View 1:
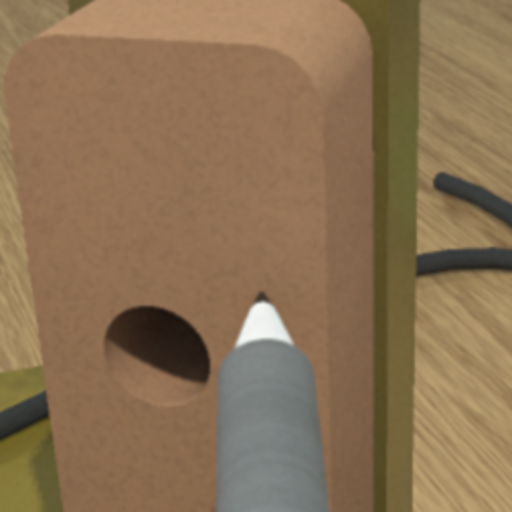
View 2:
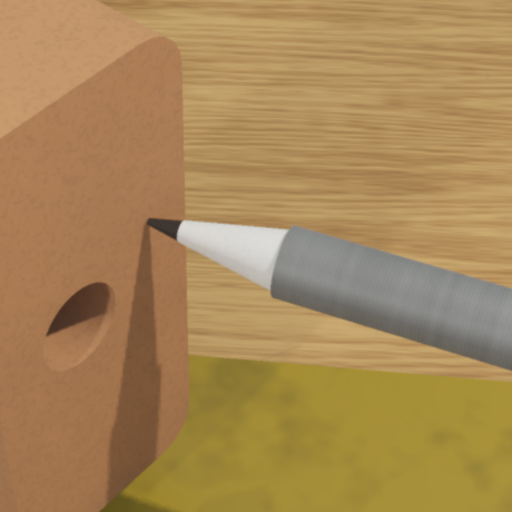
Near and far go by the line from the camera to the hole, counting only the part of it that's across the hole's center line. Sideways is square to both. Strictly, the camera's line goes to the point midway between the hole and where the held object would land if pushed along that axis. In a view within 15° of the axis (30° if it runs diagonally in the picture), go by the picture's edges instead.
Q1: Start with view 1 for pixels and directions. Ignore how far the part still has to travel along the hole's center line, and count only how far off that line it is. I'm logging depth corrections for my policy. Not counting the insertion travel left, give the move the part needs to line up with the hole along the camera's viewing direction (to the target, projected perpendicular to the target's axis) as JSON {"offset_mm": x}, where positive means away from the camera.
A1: {"offset_mm": 22}

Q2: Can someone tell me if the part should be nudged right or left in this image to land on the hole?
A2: It should be nudged left.

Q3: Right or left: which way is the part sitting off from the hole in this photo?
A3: right

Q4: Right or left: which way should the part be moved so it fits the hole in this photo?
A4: left

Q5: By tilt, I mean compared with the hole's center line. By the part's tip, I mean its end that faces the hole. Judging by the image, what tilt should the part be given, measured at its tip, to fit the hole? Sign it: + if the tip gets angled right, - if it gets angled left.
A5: 16°

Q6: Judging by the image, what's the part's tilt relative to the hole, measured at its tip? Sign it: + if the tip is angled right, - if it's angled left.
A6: -16°
